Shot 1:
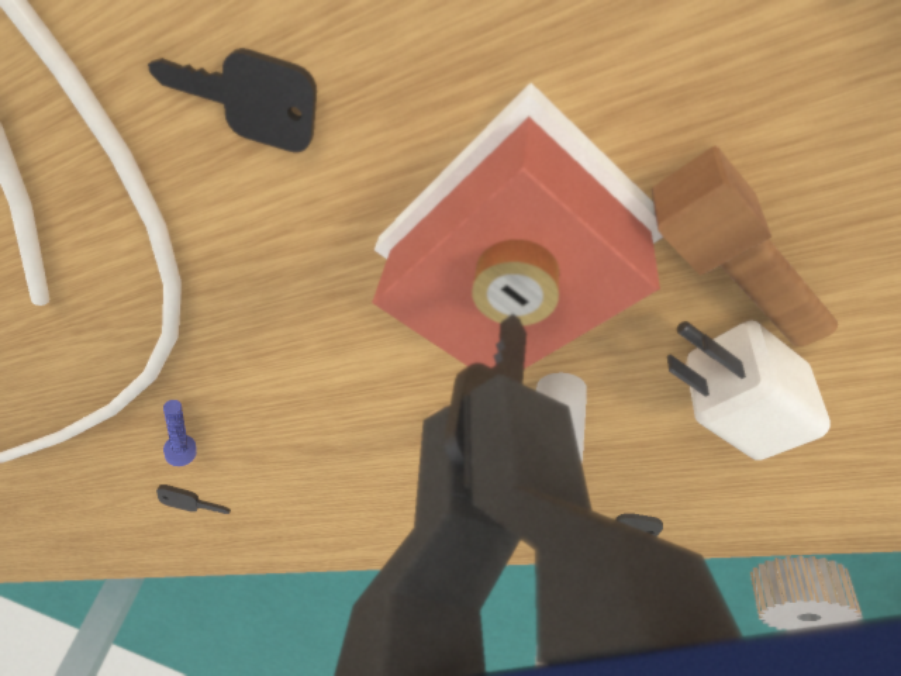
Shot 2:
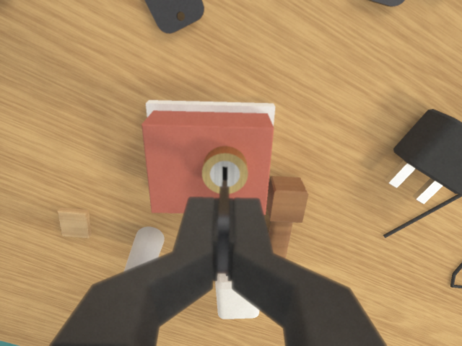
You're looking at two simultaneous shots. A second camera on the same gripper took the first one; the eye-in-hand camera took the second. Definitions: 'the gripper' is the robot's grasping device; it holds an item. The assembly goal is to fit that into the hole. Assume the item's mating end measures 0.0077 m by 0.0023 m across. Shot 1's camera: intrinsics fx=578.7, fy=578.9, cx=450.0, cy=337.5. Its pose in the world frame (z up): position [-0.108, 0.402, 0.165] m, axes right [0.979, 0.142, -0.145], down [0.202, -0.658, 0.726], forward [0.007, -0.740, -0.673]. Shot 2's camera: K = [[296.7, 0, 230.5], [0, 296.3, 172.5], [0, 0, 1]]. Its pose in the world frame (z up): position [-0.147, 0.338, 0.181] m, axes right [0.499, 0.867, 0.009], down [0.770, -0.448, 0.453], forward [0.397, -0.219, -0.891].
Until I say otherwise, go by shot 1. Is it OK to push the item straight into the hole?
Yes. It's lined up and straight, so guide it straight in.
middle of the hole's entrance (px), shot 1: (514, 295)
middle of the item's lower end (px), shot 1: (512, 318)
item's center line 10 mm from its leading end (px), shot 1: (509, 349)
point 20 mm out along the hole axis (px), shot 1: (508, 356)
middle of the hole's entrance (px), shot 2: (225, 174)
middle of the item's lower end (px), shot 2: (224, 182)
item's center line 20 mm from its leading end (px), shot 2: (224, 208)
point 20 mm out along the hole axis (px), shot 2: (224, 197)
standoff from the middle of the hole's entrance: 8 mm
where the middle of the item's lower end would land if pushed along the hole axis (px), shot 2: (225, 174)
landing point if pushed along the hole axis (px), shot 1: (515, 295)
